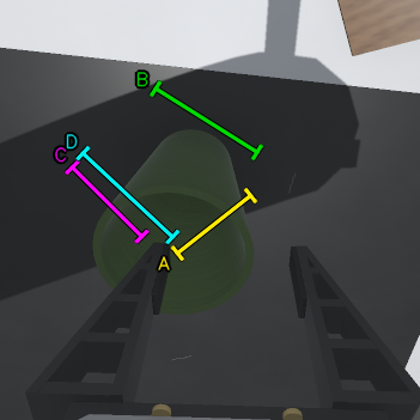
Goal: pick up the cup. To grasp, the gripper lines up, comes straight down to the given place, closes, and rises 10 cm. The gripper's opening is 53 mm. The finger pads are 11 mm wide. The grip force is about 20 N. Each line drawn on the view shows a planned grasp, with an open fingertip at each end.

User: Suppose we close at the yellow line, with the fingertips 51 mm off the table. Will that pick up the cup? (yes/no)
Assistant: no
